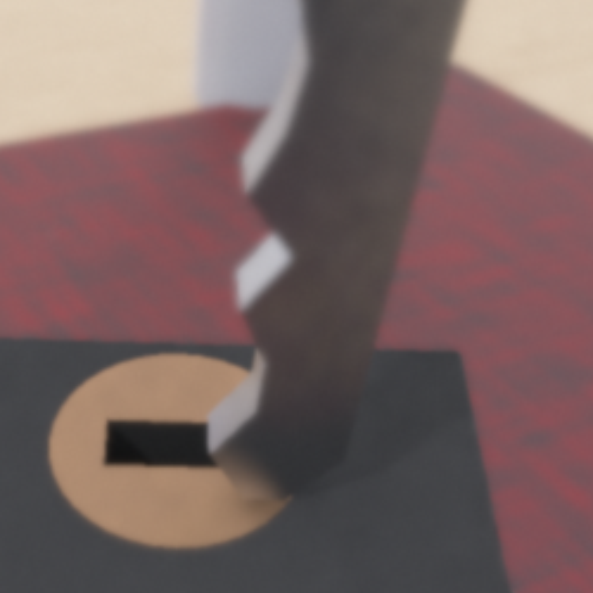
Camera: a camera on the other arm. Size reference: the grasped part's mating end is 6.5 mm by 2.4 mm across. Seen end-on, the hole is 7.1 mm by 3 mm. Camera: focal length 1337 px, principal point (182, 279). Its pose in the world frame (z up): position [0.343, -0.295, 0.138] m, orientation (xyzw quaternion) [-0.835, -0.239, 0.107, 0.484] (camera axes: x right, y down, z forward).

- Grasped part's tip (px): (262, 479)
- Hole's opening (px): (177, 444)
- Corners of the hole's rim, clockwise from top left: (106, 419), (249, 423), (251, 470), (103, 466)
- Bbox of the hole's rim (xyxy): [103, 419, 251, 470]
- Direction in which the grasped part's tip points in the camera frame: [-0.10, 0.74, 0.66]
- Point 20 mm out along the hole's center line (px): (191, 100)
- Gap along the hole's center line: 0.5 mm
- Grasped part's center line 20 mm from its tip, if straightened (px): (298, 130)
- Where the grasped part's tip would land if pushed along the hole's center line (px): (261, 486)
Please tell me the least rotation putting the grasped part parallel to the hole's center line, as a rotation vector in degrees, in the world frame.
[1, -4, -1]
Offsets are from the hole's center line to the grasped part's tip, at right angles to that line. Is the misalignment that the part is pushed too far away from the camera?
No
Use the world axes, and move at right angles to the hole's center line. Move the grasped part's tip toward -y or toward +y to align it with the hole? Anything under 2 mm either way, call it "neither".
neither
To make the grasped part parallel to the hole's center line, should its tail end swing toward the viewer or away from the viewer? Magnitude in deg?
0°
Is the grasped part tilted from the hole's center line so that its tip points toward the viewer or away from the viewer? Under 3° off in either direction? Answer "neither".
neither
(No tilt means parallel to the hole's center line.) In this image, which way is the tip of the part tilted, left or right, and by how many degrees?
Left, 4 degrees
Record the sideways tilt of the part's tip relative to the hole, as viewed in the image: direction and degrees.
Left, 4°
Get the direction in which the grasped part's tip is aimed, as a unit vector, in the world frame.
[-0.13, 0.14, -0.98]
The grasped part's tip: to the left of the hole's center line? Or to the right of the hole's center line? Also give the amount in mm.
Right, 4.2 mm
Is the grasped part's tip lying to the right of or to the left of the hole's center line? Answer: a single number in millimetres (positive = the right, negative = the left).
4.2
